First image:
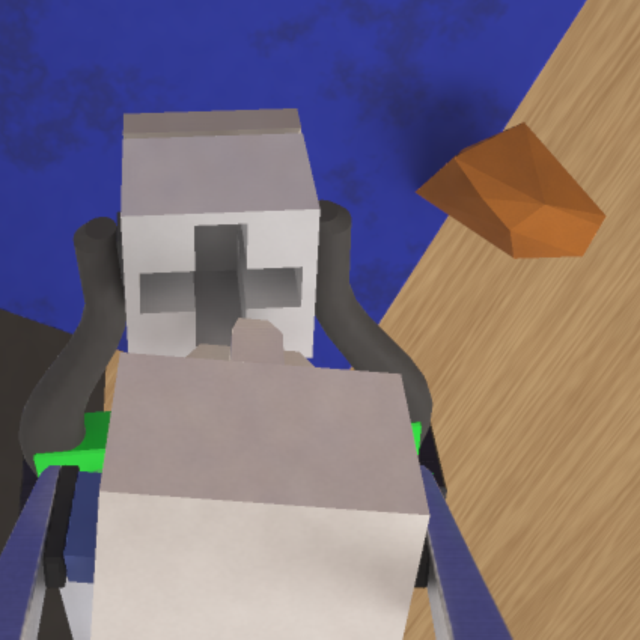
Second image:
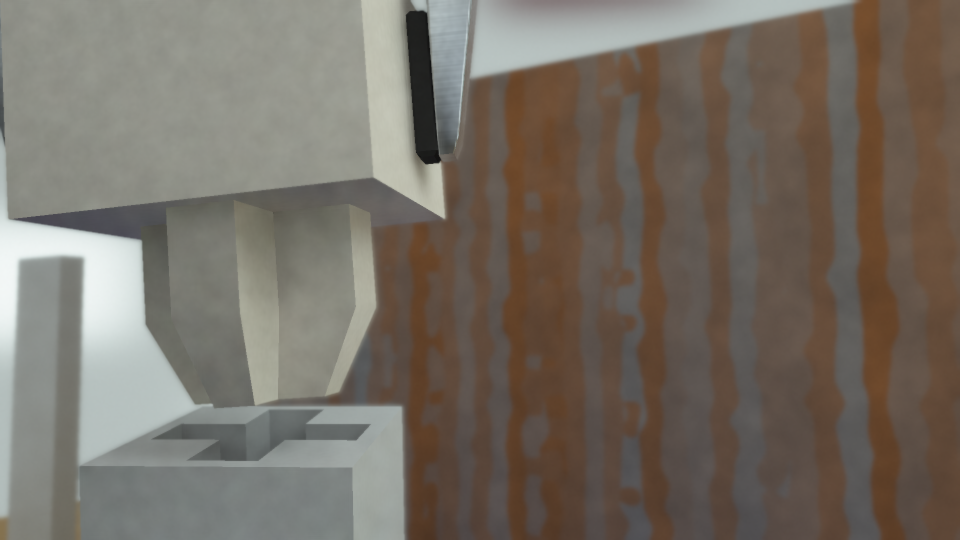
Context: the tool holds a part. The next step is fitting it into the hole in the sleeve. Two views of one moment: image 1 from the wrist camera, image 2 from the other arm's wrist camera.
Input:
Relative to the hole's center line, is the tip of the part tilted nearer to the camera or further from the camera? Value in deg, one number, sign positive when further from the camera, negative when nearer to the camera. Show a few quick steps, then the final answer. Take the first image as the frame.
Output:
If it were straight, the part would be seen about 44° from end-on
It's seen about 38° from end-on
Its rear end leans 44 - 38 = 6° nearer to the camera, so its tip points further from the camera
So: 6
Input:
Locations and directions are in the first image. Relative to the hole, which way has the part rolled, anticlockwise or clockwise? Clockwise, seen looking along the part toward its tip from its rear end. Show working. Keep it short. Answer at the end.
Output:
Across its tip, its midline runs from (199, 355) to (297, 363)
Matched to the hole, that would run from (199, 359) to (297, 359)
So it's rolled about 5° clockwise
So: clockwise
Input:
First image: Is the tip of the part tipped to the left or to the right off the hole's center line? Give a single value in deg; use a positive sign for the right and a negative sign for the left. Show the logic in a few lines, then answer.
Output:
Tip at (248, 359)
30 mm back along its center line: (250, 509)
If it were straight, that would be at (267, 526)
The difference has a component of 15.1 px to the left
At about 7.95 px/mm, that's 15.1 / 7.95 = 1.9 mm
Its rear end leans asin(1.9 / 30) = 4° that way, so its tip points to the right
So: 4
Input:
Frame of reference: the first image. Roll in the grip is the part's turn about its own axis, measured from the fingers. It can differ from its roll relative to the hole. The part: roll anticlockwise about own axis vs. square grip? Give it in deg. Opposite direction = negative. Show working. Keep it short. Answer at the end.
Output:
Across its tip, its midline runs from (199, 355) to (297, 363)
Square in the fingers, that would run from (199, 359) to (297, 359)
So it's rolled about 5° clockwise
So: -5
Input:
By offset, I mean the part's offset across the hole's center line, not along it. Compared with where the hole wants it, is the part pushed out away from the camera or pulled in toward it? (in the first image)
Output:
Pushed out
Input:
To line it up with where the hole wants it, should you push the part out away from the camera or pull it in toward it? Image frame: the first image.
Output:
Pull in
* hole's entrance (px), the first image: (221, 290)
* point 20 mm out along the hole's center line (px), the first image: (229, 387)
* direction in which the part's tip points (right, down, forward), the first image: [0.00, -0.42, 0.91]
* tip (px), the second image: (267, 398)
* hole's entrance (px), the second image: (264, 431)
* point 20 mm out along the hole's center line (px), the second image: (260, 266)
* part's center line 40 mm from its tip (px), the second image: (247, 40)
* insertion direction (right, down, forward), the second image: [0.01, 1.00, 0.03]
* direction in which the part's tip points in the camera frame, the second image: [0.08, 0.99, -0.07]
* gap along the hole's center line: 5.8 mm
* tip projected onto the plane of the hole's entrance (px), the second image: (269, 451)
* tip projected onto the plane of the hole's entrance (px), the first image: (245, 333)
